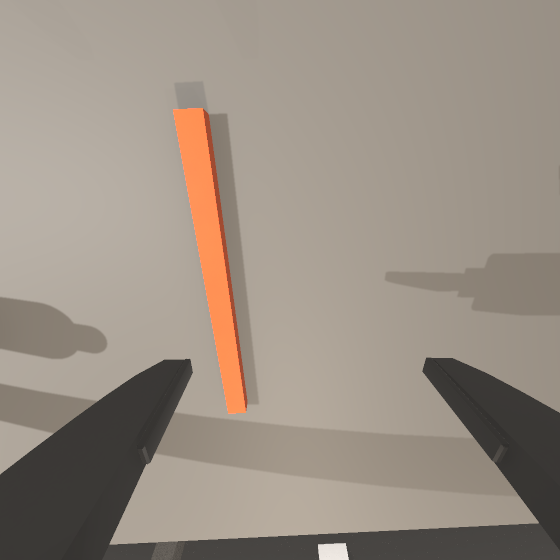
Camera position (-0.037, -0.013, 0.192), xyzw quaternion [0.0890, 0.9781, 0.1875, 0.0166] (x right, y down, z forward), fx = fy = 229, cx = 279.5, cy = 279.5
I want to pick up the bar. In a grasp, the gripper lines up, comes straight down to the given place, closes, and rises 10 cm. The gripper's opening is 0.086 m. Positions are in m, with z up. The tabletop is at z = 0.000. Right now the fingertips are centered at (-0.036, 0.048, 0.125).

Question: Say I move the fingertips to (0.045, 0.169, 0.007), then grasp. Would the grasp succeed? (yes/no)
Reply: yes

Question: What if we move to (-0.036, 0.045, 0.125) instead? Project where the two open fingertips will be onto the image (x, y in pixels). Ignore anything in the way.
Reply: (189, 357) and (423, 356)

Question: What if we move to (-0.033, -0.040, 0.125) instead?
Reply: (56, 69) and (427, 66)
